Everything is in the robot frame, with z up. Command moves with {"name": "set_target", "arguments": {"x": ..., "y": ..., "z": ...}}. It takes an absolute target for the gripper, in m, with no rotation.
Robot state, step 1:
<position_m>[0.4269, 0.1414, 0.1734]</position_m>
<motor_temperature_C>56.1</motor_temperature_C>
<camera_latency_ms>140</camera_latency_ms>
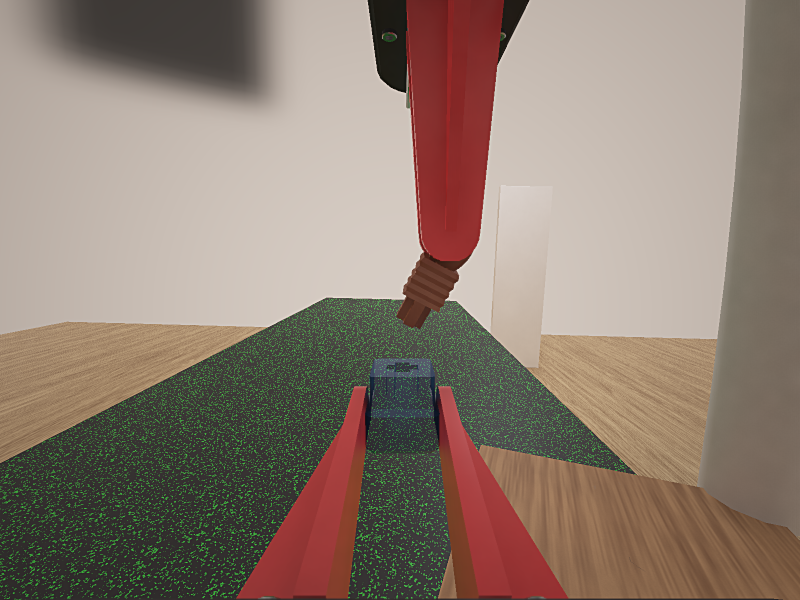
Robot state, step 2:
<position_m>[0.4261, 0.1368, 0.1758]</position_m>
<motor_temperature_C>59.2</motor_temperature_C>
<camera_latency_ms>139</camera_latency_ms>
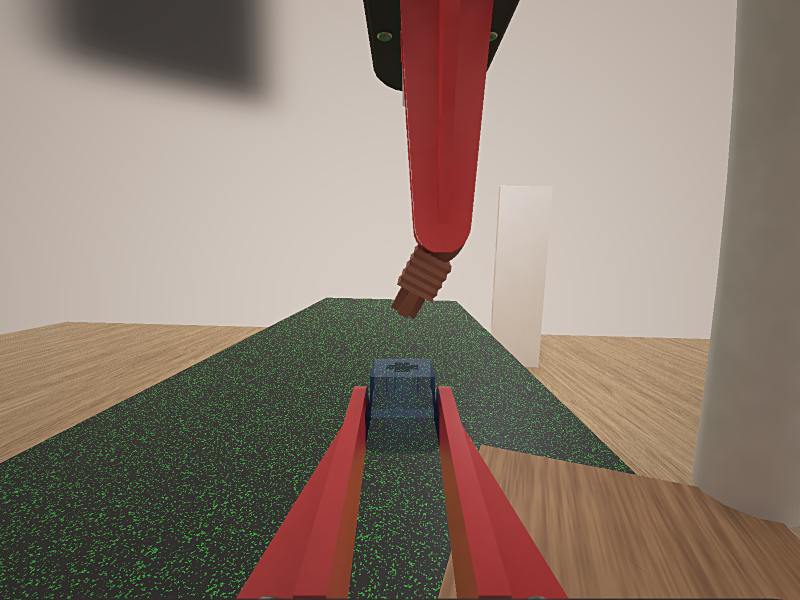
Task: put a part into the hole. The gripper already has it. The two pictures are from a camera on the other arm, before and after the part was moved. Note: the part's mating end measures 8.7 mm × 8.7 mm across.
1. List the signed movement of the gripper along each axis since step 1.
[-0.0008, -0.0046, 0.0024]
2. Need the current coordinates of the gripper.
[0.4261, 0.1368, 0.1758]
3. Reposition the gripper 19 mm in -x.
{"name": "set_target", "arguments": {"x": 0.4071, "y": 0.1368, "z": 0.1758}}
